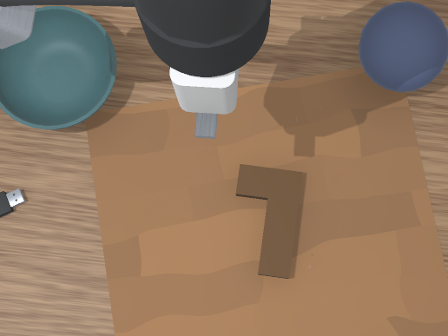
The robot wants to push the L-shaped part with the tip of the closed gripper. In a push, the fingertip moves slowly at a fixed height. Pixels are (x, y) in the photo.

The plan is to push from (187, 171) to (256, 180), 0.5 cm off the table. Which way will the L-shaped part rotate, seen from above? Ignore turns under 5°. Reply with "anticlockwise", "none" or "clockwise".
clockwise
